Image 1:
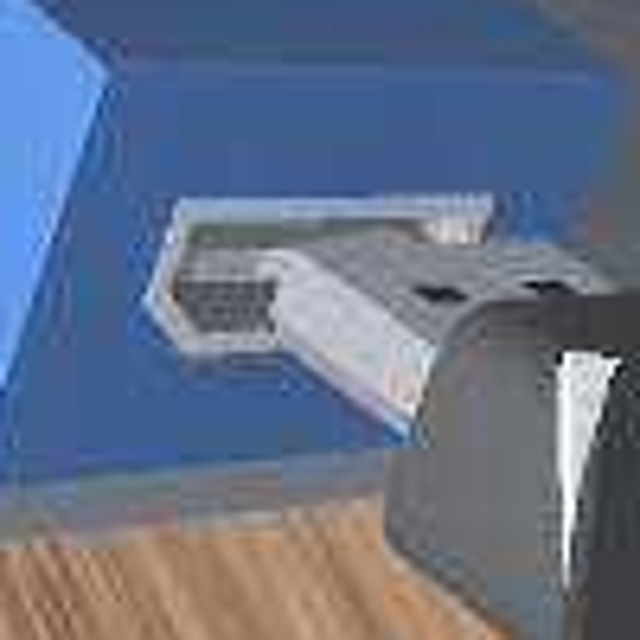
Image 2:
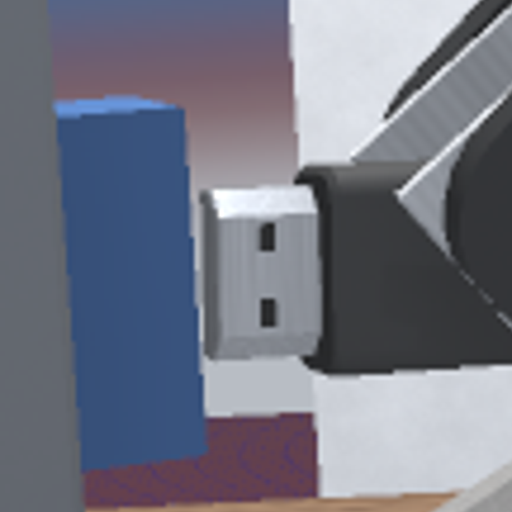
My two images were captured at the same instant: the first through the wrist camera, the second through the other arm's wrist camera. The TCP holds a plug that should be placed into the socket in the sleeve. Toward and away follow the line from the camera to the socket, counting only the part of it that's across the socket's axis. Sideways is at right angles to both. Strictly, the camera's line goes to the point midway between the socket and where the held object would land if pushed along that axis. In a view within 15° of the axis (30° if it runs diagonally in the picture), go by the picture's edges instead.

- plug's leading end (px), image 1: [401, 293]
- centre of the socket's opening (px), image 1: [318, 273]
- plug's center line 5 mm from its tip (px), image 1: [490, 355]
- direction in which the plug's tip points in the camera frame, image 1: [-0.69, -0.38, 0.62]
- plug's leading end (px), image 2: [209, 275]
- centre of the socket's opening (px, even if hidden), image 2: [170, 267]
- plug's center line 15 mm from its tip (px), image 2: [379, 266]
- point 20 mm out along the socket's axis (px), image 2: [403, 243]
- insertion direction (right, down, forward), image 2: [-0.96, 0.08, -0.27]
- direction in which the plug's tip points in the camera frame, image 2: [-0.95, 0.03, -0.32]
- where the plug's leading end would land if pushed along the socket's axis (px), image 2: [168, 280]
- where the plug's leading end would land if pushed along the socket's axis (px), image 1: [348, 248]
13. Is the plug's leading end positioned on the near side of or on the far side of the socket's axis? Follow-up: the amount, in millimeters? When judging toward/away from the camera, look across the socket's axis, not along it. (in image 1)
0.4 mm to the far side
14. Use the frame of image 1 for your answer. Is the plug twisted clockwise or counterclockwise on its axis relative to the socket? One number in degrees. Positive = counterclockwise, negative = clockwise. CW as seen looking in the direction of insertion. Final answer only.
-2
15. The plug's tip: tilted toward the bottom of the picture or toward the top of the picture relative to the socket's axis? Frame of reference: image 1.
down
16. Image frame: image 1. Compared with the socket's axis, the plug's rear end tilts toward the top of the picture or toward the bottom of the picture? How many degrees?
4 degrees up
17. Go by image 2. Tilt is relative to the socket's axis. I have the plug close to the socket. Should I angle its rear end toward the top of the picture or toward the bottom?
Top
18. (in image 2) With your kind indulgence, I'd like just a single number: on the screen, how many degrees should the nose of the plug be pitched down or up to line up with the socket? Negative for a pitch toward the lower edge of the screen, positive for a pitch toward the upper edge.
-3°
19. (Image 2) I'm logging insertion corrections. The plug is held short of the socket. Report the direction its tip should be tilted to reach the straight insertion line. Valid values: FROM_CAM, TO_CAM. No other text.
FROM_CAM
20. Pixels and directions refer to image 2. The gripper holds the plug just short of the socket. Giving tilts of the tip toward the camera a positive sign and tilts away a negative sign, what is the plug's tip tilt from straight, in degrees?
+3°
